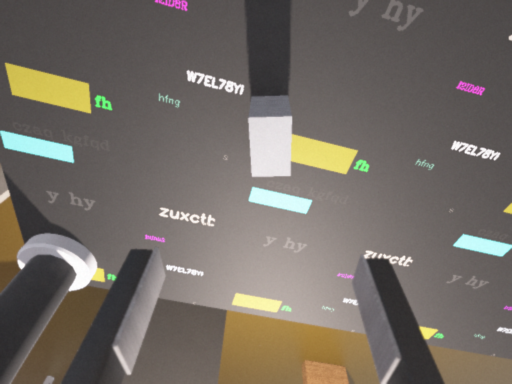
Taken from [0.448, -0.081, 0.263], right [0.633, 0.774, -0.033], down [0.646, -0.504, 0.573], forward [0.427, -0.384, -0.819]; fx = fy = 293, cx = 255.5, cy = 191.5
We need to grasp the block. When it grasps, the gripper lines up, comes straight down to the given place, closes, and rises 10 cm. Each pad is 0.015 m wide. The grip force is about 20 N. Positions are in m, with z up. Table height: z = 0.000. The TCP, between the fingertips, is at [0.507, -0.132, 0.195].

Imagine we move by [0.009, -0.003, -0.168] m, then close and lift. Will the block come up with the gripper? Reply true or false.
true

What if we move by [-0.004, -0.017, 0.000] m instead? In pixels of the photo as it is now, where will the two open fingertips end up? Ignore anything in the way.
[123, 275] and [307, 282]

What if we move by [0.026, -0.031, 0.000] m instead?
[161, 326] and [318, 332]

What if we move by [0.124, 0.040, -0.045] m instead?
[387, 288] and [499, 293]

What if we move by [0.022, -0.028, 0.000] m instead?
[159, 318] and [320, 325]
